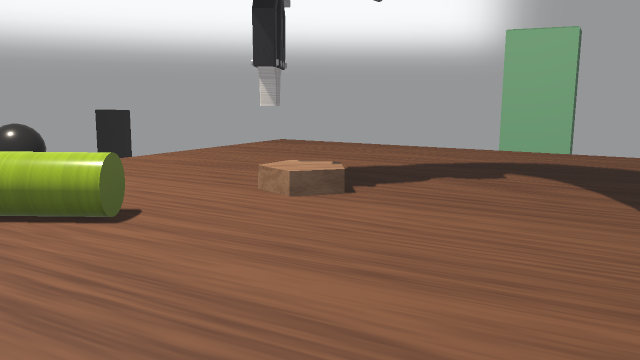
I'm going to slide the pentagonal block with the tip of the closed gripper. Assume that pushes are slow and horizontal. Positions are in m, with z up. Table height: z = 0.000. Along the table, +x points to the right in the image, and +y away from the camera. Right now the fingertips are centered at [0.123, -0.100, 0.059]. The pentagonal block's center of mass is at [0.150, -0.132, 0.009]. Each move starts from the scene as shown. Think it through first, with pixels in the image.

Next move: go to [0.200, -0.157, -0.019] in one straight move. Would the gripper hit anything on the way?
Path of the gripper's tip: [270, 105] to [376, 223]
Height above the table: 0.059 m to -0.019 m
After 0.067 m, a finger hits the pentagonal block at [315, 167].
Answer: Yes.

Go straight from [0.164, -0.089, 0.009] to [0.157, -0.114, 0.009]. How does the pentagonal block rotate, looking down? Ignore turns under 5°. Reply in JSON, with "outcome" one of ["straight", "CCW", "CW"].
Center of mass: [304, 176]
Path: [322, 168] to [313, 172]
Looking along the push, its line passes 0.001 m left of the center of mass.
That leaves almost no lever to turn it.
Answer: {"outcome": "straight"}
